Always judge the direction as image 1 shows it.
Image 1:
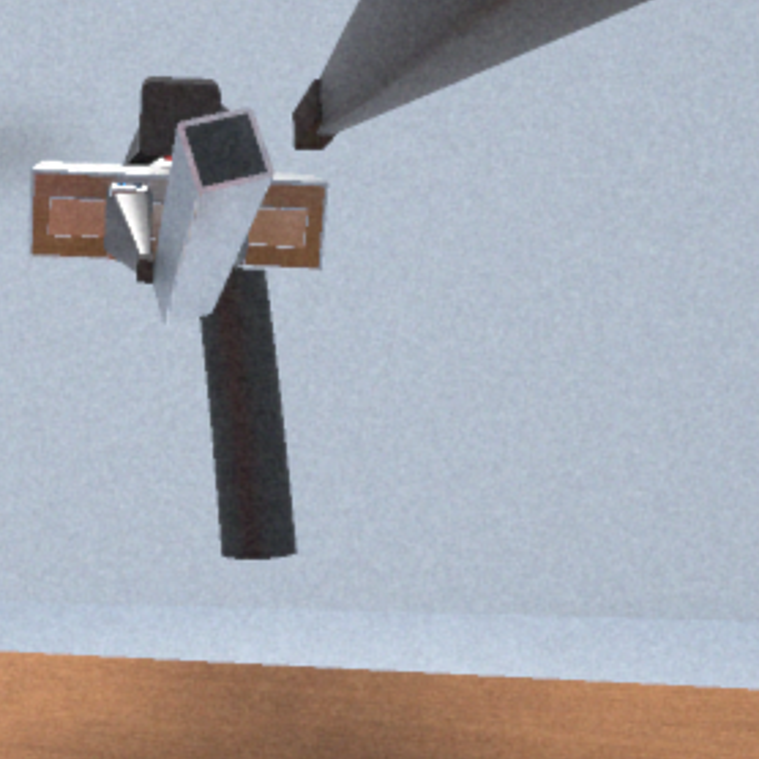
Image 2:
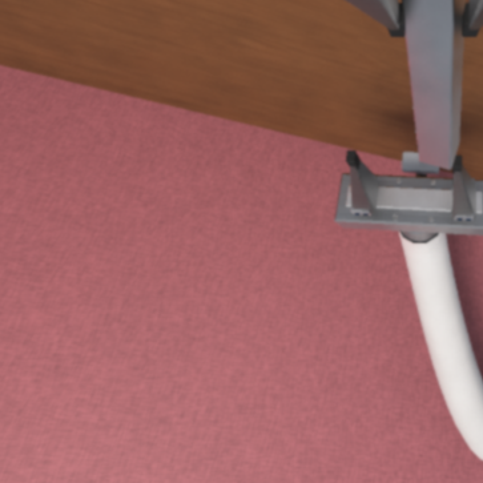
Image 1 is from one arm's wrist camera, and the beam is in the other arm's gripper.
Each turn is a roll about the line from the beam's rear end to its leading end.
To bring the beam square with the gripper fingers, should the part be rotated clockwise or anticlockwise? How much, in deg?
clockwise, 17 deg
